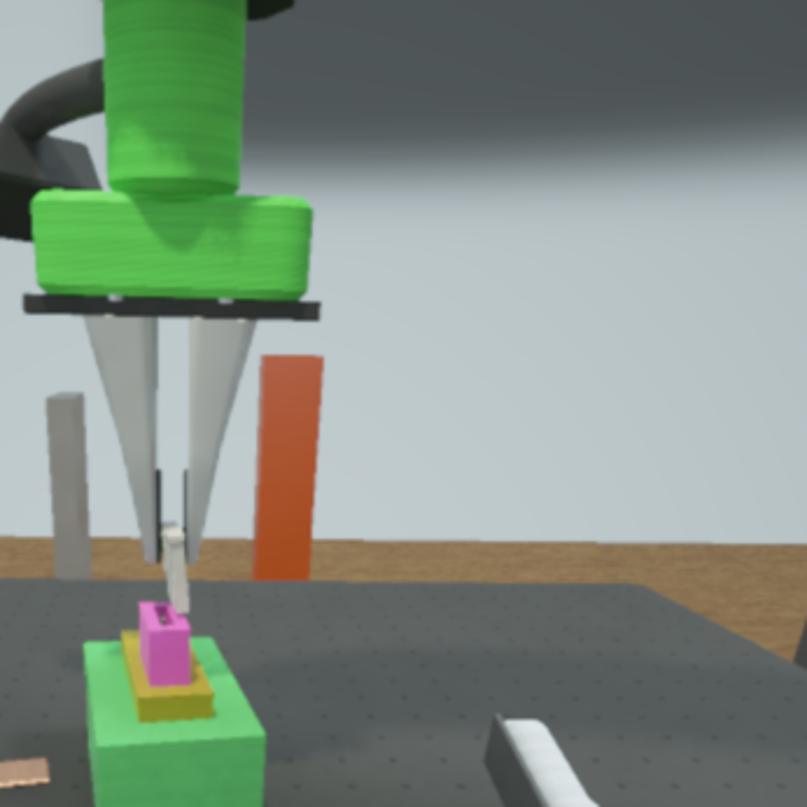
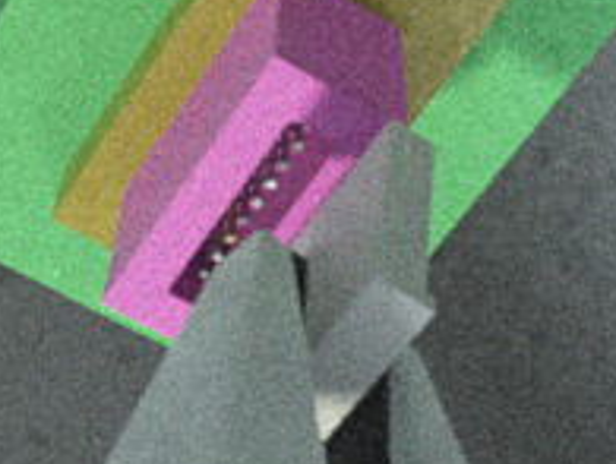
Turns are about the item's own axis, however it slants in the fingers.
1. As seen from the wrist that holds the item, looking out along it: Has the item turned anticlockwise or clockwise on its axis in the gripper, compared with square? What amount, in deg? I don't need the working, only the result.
10.8 deg anticlockwise
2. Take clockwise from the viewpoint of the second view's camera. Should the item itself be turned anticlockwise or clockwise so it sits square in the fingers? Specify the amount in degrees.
10.8 deg clockwise
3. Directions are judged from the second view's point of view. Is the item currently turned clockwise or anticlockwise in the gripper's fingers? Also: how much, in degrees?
10.8 deg anticlockwise
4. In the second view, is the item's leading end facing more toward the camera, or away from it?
Away
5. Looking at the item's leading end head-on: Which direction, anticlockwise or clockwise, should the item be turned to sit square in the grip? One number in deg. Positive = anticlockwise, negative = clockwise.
10.8
